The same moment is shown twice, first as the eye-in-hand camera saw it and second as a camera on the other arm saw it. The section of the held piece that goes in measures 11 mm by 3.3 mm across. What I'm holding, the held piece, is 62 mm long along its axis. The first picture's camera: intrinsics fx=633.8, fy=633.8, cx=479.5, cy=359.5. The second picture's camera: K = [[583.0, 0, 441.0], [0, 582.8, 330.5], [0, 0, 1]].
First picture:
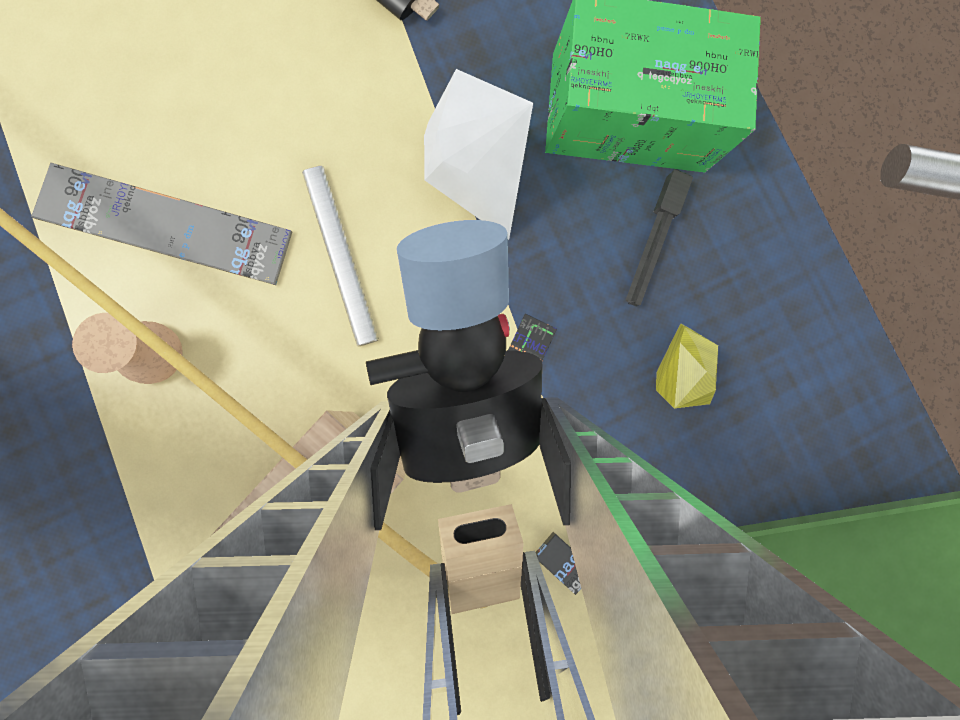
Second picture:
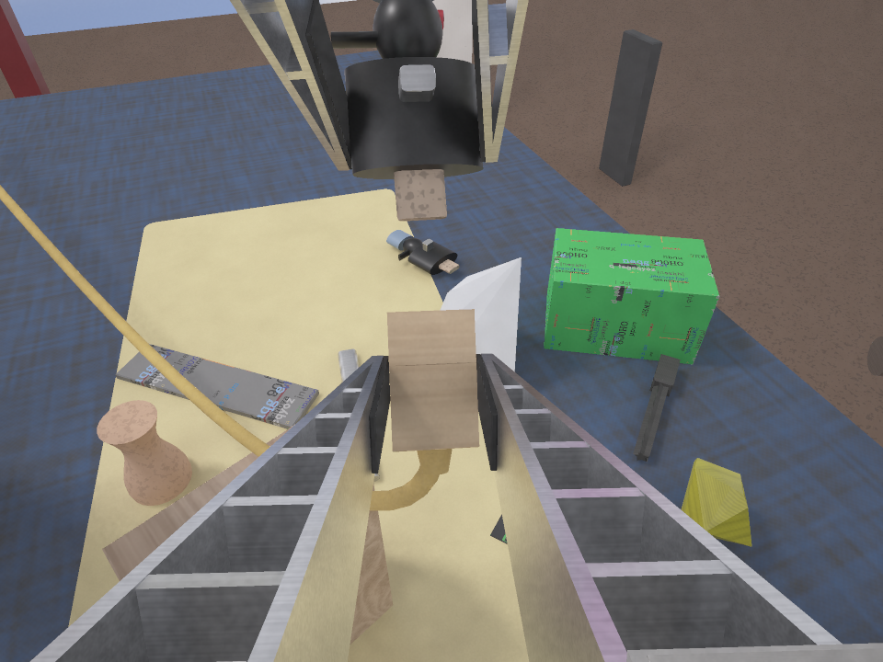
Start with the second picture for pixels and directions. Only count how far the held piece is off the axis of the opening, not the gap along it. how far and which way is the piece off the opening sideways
0.7 mm left

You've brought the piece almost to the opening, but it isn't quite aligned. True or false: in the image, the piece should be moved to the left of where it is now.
False

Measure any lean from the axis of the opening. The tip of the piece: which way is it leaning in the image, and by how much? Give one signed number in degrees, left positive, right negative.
-2°
